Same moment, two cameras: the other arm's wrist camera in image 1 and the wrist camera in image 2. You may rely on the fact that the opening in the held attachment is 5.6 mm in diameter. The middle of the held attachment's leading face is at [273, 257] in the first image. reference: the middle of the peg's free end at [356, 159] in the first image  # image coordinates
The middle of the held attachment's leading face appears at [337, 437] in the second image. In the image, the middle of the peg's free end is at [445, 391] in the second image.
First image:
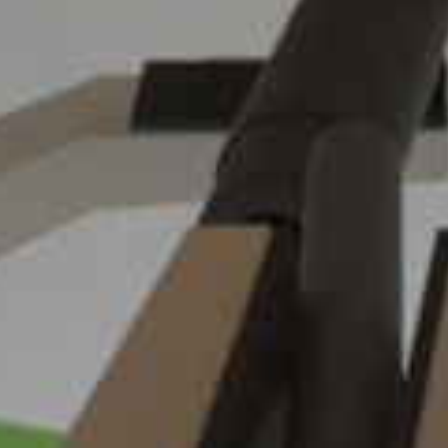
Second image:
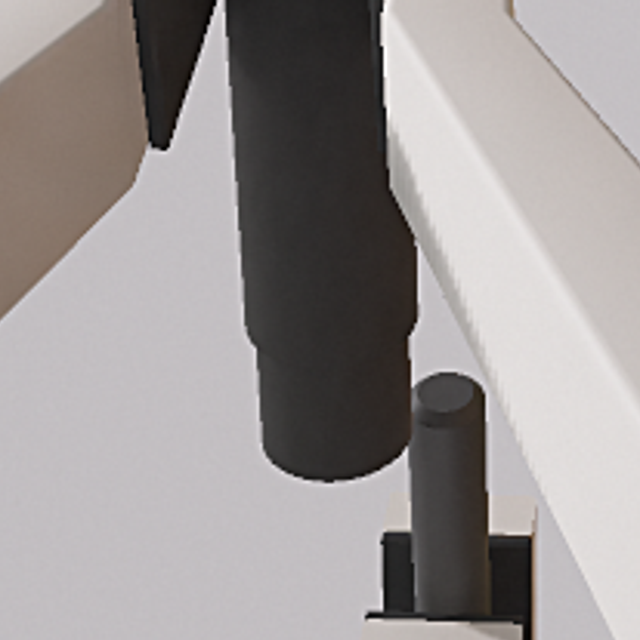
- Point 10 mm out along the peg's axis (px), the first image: [359, 86]
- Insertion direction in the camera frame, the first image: [0.11, 0.52, -0.85]
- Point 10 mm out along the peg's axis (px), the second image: [441, 274]
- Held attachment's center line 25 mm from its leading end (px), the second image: [321, 83]
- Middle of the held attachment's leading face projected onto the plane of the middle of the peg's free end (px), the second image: [338, 446]
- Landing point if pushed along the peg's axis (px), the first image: [272, 264]
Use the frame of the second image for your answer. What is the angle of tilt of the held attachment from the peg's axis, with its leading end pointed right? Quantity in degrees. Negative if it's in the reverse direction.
-1
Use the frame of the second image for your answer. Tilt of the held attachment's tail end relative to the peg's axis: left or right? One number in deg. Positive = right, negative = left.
1
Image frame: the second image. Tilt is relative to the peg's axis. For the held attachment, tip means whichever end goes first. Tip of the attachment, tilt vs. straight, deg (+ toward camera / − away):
8°
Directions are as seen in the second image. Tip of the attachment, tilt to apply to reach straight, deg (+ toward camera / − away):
-8°
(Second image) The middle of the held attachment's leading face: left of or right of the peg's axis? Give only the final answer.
Left
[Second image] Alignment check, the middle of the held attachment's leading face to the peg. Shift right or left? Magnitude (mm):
Right, 7.0 mm
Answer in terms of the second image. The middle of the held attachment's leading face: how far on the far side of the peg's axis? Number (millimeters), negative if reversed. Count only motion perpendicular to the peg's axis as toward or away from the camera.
-4.0
